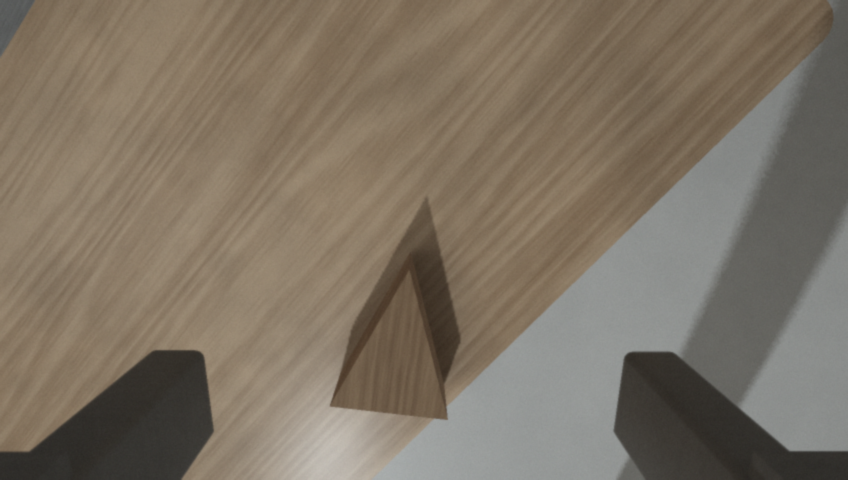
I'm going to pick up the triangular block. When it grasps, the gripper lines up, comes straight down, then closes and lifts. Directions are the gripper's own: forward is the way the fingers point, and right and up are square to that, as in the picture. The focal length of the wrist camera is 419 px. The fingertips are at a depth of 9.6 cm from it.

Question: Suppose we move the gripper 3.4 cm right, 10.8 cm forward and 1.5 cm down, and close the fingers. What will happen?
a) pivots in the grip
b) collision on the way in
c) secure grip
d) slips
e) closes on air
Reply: b

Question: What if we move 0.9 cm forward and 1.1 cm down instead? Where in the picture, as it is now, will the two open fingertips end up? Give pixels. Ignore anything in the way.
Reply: (234, 405) and (594, 406)

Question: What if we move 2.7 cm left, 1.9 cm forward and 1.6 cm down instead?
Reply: (154, 401) and (485, 402)

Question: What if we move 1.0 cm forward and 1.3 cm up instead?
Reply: (225, 319) and (604, 320)

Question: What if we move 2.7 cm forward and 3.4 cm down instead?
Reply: (266, 434) and (562, 434)
